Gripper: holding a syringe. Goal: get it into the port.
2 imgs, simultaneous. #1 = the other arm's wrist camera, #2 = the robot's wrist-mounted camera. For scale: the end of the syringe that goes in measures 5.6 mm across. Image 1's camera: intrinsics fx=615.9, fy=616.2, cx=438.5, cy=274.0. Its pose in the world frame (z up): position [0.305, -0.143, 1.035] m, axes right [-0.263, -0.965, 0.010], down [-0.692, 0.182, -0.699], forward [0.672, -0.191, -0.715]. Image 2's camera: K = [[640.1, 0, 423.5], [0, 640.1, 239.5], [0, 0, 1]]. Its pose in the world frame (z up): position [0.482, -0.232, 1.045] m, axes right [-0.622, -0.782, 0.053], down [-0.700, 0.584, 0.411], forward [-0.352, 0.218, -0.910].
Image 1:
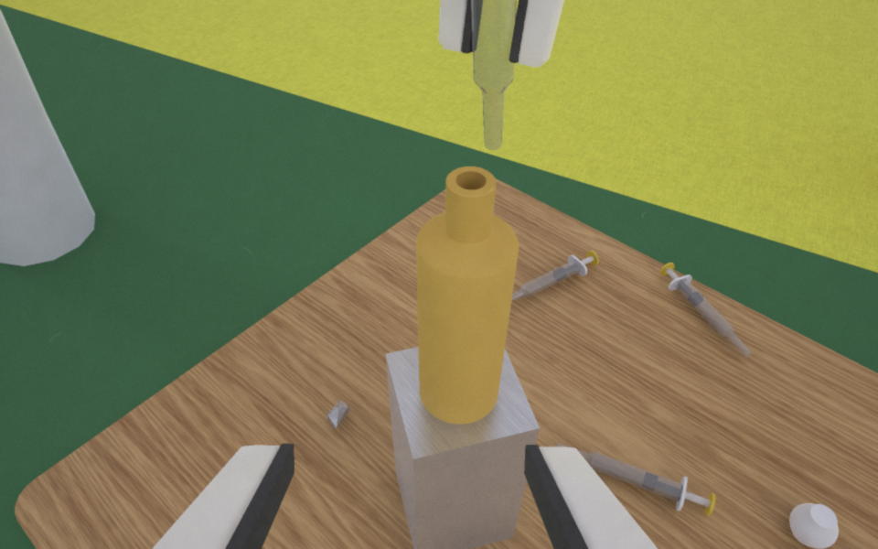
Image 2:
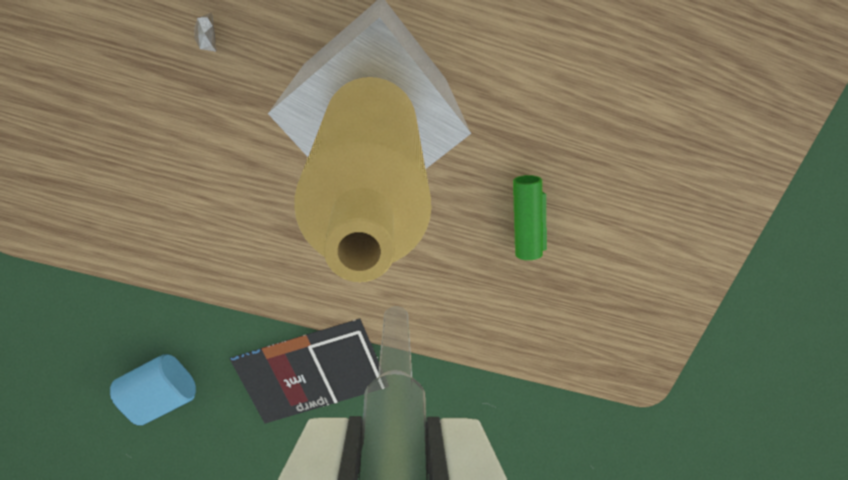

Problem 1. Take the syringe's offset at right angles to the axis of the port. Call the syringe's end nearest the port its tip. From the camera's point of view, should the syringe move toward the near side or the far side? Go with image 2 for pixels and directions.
Toward the near side.

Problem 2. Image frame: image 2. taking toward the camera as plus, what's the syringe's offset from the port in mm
-4.7 mm

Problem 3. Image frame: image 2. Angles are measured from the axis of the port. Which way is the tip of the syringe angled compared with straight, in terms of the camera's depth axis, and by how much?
Toward the camera, 7°

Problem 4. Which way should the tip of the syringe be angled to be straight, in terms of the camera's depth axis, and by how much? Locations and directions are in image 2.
Away from the camera, 7°

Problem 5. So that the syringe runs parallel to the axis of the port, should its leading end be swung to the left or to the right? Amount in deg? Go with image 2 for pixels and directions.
Left, 1°

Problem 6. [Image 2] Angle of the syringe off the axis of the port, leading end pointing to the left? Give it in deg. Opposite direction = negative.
-1
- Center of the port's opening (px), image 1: (471, 180)
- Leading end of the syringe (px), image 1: (493, 144)
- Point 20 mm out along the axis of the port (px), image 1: (474, 120)
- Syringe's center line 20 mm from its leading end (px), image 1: (493, 78)
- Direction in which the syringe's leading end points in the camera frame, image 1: [0.06, 0.62, 0.78]
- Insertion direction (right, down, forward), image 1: [-0.01, 0.70, 0.72]
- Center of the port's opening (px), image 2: (359, 251)
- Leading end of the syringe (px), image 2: (396, 315)
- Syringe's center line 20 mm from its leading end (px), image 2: (394, 394)
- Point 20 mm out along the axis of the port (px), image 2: (354, 299)
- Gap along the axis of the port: 0.0174 m
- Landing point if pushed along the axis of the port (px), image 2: (395, 272)
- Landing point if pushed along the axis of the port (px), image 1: (488, 196)
